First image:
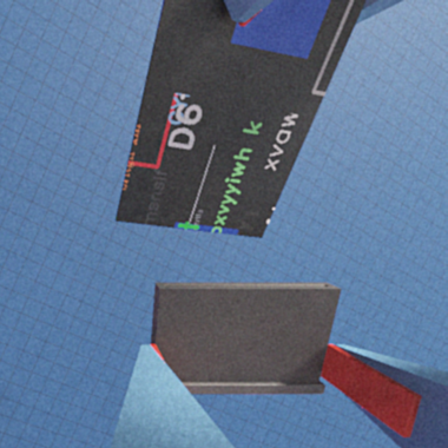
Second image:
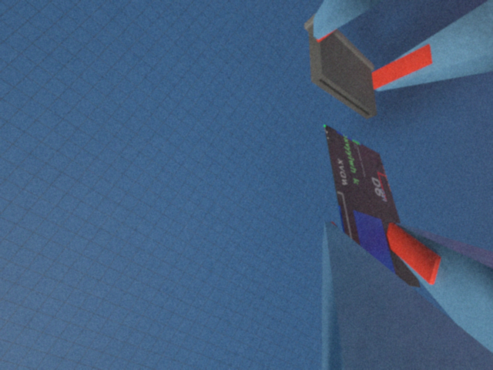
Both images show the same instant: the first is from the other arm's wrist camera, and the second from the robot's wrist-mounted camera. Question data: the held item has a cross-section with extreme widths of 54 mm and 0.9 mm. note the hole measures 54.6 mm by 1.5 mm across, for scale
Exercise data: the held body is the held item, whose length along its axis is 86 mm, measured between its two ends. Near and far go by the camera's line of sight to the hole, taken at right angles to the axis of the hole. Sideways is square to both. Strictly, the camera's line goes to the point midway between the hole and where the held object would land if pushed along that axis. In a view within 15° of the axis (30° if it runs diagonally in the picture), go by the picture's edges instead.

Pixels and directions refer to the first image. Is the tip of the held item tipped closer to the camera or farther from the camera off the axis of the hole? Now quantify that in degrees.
7 degrees farther
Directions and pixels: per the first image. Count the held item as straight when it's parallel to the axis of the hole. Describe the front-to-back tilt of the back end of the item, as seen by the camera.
Leaning toward the camera
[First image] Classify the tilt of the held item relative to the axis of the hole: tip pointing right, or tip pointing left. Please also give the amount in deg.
12 degrees left
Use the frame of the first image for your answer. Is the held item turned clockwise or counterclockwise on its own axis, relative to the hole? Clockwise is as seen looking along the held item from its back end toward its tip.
counterclockwise
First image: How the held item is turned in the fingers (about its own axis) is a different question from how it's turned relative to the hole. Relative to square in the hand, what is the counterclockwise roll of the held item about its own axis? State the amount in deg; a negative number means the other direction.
-31
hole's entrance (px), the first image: x=245, y=285
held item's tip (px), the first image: x=190, y=229
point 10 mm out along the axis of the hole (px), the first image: x=250, y=256
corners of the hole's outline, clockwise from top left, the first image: x=167, y=284, x=322, y=284, x=325, y=286, x=168, y=286
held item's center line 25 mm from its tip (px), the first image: x=215, y=154
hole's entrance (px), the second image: x=347, y=100
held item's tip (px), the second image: x=353, y=140
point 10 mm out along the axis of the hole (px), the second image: x=349, y=114
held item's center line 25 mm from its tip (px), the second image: x=362, y=173
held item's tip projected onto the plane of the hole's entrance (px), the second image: x=351, y=115
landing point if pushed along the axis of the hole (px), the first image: x=185, y=279
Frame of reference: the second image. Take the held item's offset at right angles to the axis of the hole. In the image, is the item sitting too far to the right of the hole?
Yes
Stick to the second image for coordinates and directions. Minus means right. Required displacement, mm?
1 mm
